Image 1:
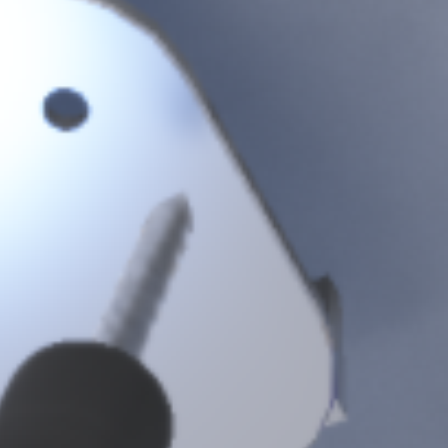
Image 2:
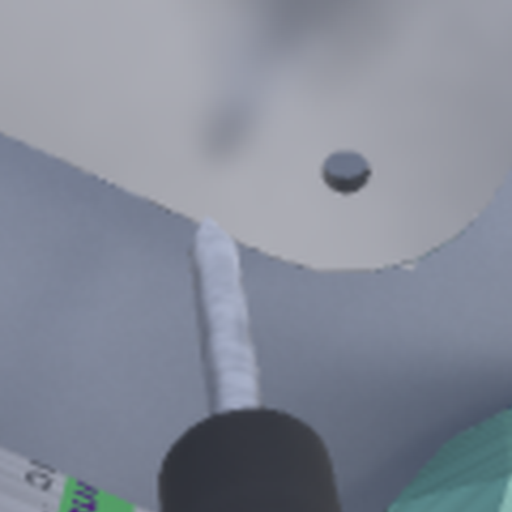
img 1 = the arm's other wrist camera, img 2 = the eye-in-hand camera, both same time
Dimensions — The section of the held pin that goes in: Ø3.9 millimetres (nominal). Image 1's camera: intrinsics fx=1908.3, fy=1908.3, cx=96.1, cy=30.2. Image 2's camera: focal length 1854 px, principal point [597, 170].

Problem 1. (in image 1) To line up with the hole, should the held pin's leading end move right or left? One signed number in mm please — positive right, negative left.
-11.1
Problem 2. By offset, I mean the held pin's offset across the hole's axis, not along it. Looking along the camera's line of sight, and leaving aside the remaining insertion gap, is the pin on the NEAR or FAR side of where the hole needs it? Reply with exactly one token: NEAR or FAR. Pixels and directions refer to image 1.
FAR
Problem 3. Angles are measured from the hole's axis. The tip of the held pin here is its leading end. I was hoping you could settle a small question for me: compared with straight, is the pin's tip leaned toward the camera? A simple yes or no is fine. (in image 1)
No
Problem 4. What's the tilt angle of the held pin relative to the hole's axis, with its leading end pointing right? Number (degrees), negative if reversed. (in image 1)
7
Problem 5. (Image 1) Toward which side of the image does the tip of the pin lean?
Right
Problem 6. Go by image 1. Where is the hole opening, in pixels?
[65, 109]
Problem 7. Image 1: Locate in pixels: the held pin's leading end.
[182, 193]
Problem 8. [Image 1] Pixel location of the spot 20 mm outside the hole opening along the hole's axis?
[37, 224]
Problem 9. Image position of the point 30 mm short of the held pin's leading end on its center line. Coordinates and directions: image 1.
[109, 367]
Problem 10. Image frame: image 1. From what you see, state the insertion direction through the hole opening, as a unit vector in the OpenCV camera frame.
[0.09, -0.40, 0.91]
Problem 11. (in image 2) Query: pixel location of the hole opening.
[345, 172]
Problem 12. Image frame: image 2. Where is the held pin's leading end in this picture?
[208, 219]
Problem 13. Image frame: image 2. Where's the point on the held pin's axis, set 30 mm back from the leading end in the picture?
[237, 422]
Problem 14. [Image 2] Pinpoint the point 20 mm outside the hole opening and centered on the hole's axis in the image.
[343, 290]
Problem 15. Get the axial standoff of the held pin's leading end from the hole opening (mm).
5.4 mm
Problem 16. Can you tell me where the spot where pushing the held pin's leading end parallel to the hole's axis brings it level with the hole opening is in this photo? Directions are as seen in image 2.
[212, 189]
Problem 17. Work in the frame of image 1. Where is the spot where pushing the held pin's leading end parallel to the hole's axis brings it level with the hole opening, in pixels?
[186, 164]
